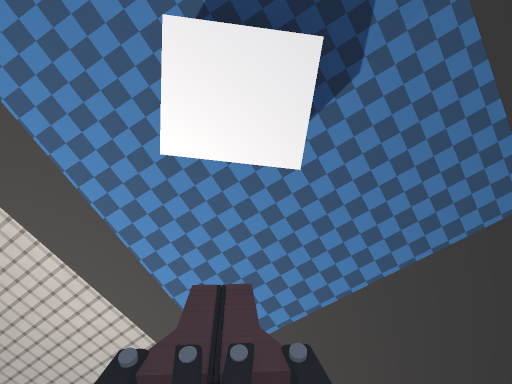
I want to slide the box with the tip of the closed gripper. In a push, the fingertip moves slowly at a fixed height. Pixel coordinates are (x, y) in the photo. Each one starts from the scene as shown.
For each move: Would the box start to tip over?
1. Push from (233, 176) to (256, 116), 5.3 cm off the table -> No.
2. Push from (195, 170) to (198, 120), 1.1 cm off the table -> No.
